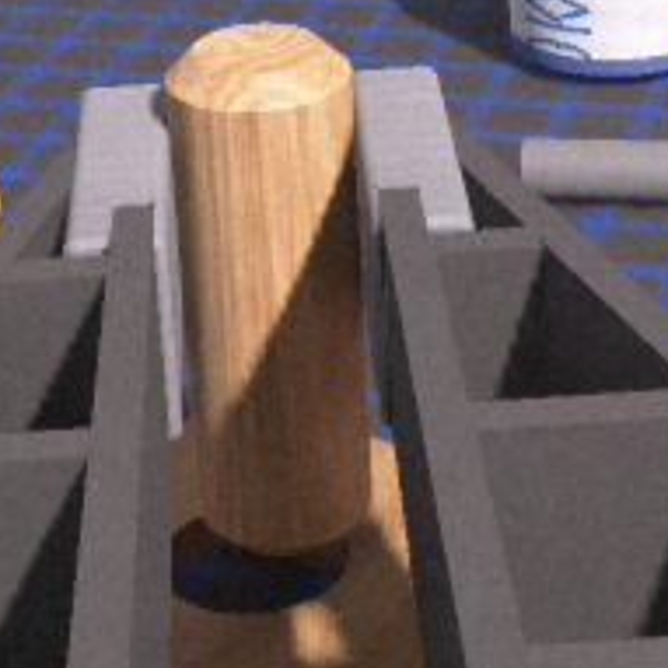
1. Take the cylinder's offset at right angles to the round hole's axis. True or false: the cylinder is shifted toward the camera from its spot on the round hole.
False
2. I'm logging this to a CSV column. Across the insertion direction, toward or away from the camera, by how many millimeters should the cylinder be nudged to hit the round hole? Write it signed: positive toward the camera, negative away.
2
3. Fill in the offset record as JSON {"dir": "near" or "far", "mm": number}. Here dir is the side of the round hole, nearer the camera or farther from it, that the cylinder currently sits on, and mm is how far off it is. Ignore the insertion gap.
{"dir": "far", "mm": 2}
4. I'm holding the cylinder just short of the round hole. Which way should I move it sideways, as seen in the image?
Left.
